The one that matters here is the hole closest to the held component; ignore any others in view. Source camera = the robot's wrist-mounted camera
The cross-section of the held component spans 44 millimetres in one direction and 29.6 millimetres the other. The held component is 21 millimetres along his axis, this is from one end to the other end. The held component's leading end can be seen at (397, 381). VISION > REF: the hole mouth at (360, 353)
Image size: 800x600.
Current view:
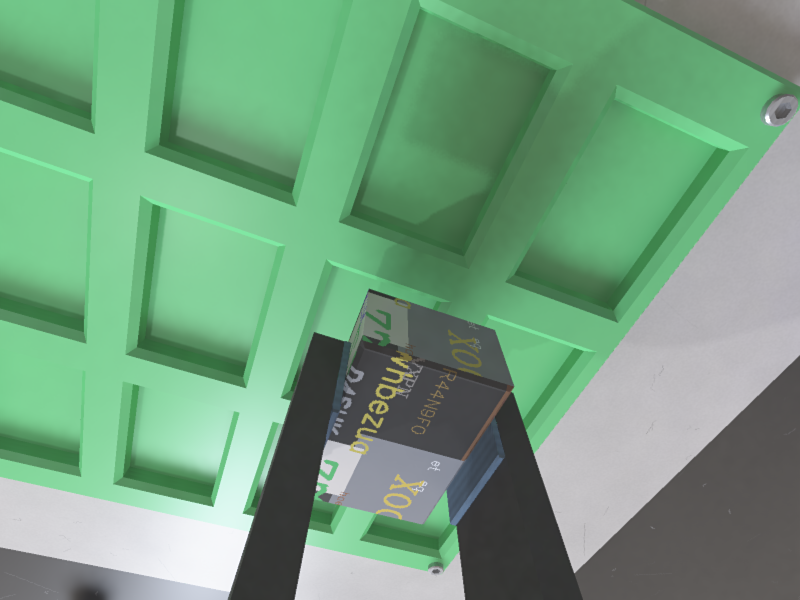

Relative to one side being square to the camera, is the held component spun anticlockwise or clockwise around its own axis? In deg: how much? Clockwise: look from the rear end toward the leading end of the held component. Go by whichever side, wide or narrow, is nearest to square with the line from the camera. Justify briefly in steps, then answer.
Across its leading end, its midline runs from (342, 364) to (450, 396)
Square to the camera, that would run from (340, 380) to (455, 381)
So it's rolled about 20° clockwise
Answer: 20° clockwise
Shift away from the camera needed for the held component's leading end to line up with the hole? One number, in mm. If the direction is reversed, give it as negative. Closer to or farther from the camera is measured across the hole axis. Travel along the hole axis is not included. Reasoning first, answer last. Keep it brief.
Leading end at (397, 381), hole at (360, 353)
Gap along the axis ≈ 18.0 mm
Pushed straight in, it lands at (398, 338)
Its miss has a component of 17.1 px nearer to the camera
Scale that way ≈ 2.92 px/mm
Offset = 17.1 / 2.92 = 5.9 mm
Answer: +5.9
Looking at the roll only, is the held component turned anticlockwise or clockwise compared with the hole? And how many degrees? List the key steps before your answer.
Across its leading end, its midline runs from (342, 364) to (450, 396)
Matched to the hole, that would run from (342, 364) to (450, 396)
So it's rolled about 0°
Answer: 0°
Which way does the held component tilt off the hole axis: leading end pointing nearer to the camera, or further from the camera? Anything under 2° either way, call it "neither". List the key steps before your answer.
If it were straight, the held component would be seen about 40° from end-on
It's seen about 40° from end-on
Its rear end leans 40 - 40 = 0°
Answer: neither
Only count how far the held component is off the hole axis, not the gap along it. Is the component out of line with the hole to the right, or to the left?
right
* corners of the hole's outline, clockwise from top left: (331, 268), (441, 305), (383, 421), (288, 395)
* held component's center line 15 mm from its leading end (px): (397, 427)
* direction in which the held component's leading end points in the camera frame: [0.00, -0.50, 0.87]
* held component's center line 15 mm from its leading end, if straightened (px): (397, 427)
